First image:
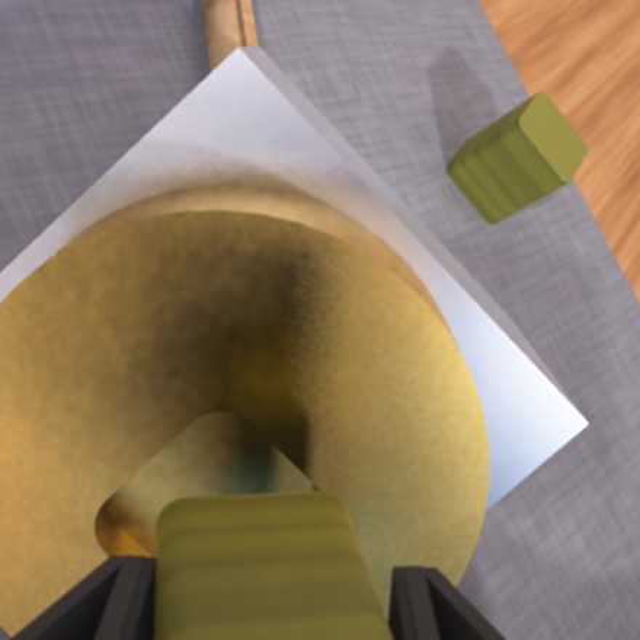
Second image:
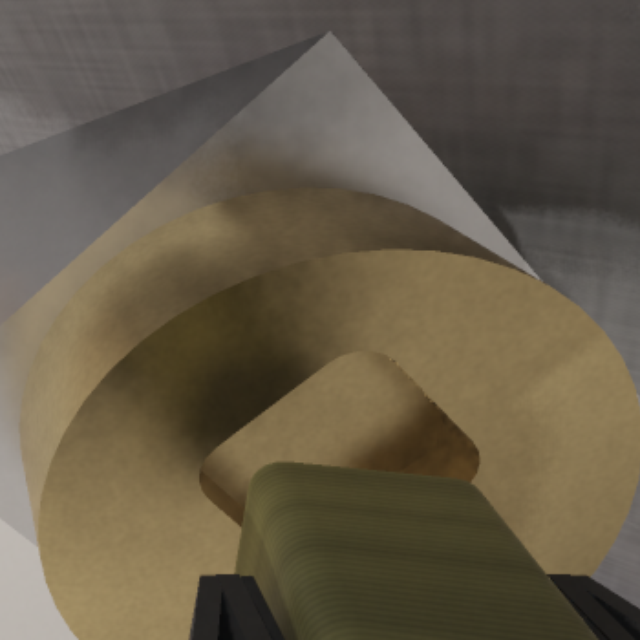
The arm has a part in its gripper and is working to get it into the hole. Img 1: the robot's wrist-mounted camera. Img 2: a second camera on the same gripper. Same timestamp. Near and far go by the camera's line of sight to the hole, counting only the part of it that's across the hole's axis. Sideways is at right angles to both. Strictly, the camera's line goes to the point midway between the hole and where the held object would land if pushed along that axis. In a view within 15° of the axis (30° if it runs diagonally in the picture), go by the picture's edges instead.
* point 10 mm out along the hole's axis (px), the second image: (395, 548)
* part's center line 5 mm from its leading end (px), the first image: (255, 611)
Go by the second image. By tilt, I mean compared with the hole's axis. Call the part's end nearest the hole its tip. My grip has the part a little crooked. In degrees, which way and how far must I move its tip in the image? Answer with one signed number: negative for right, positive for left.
6°
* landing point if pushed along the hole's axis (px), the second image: (297, 479)
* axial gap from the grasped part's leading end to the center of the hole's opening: 10.1 mm
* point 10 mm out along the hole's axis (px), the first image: (210, 584)
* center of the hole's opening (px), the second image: (338, 471)
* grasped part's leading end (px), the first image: (250, 576)
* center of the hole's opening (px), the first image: (220, 528)
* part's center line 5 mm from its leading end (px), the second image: (370, 602)
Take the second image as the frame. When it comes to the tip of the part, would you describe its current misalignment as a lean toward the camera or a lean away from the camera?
Away
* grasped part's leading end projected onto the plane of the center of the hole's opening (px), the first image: (256, 521)
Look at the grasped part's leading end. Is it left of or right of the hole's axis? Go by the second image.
left
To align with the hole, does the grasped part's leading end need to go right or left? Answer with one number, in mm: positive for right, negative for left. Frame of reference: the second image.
3.7
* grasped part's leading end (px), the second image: (349, 558)
